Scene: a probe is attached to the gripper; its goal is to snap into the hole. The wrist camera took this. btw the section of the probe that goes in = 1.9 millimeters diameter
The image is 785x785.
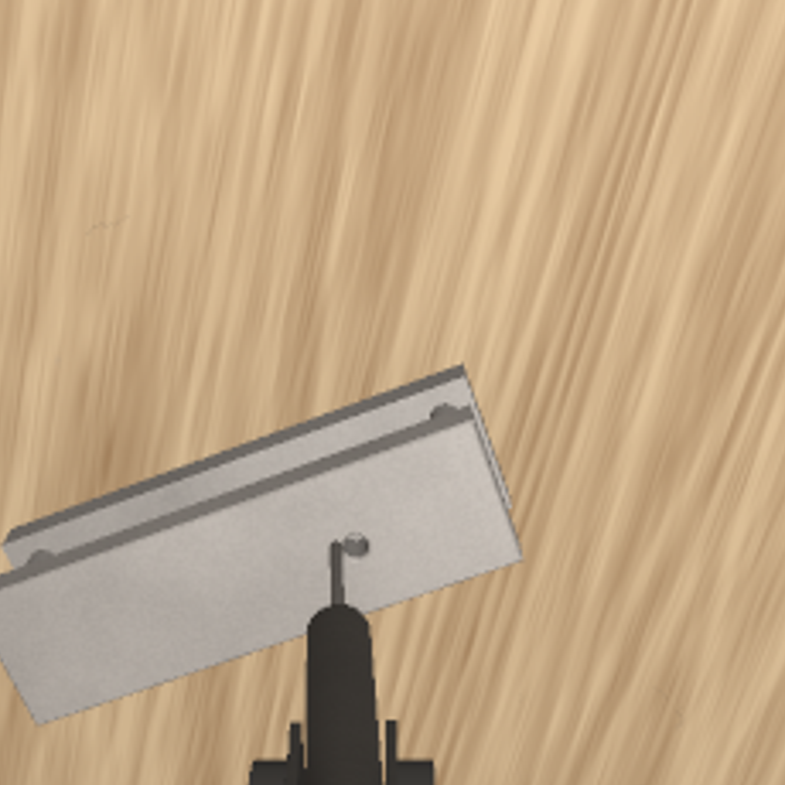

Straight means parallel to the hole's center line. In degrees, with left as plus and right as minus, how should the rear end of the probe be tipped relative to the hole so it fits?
+2°

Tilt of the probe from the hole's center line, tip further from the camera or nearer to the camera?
further

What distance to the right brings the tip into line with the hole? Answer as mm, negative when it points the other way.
3.2
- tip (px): [335, 540]
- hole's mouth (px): [355, 547]
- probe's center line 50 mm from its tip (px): [340, 680]
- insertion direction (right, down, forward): [0.00, -0.46, 0.89]
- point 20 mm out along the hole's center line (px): [353, 600]
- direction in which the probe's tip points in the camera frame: [-0.04, -0.43, 0.90]
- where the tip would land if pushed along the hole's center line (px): [335, 540]
